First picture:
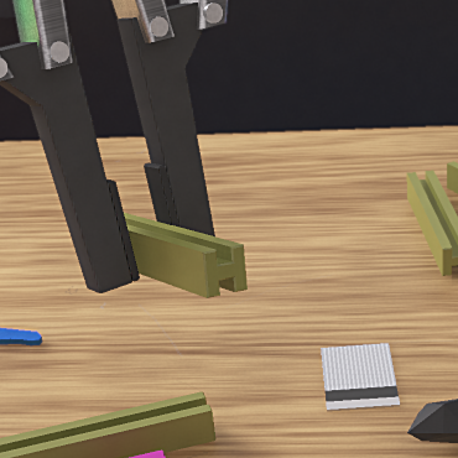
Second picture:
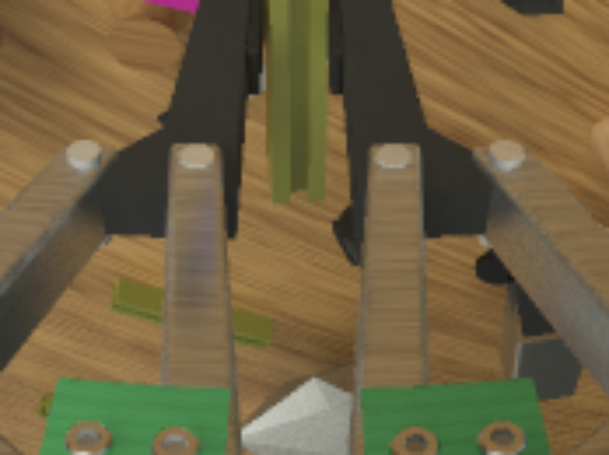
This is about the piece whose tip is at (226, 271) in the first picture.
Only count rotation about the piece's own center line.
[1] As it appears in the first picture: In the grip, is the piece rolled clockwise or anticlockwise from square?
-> Clockwise
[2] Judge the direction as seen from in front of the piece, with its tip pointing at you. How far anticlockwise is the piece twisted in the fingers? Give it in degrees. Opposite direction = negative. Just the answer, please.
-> -8
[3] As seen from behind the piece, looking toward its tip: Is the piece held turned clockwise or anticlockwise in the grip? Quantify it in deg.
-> Anticlockwise, 8 degrees
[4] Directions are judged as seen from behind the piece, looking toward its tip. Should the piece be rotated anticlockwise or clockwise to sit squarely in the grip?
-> Clockwise
